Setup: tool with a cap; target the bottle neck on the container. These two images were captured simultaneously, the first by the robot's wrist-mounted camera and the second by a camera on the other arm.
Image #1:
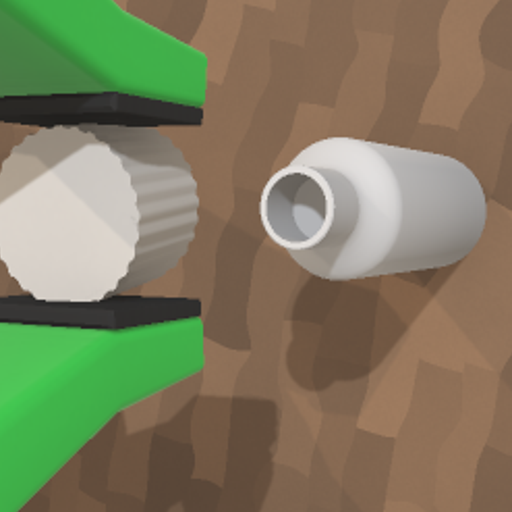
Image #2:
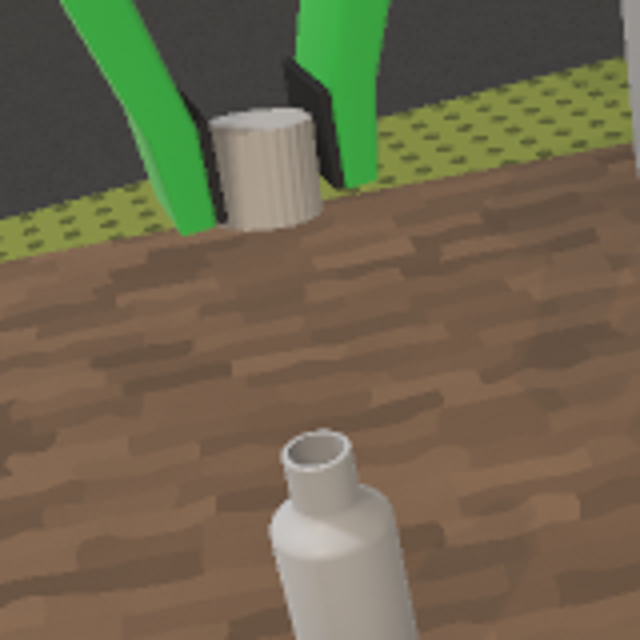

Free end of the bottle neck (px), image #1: (295, 207)
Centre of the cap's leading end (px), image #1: (128, 203)
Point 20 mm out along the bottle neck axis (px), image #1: (233, 206)
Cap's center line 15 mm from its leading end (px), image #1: (65, 216)
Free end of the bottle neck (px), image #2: (316, 449)
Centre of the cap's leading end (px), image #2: (268, 215)
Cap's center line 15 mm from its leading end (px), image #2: (257, 125)
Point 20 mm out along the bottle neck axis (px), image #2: (295, 352)
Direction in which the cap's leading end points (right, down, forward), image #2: [0.07, 0.96, 0.27]
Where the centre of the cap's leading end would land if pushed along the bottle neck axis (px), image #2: (315, 449)
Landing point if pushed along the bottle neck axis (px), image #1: (296, 207)

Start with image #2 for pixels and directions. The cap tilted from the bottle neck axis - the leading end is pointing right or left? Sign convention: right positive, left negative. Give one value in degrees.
-4

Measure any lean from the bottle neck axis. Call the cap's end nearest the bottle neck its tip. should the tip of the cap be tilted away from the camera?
yes

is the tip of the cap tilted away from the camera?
no
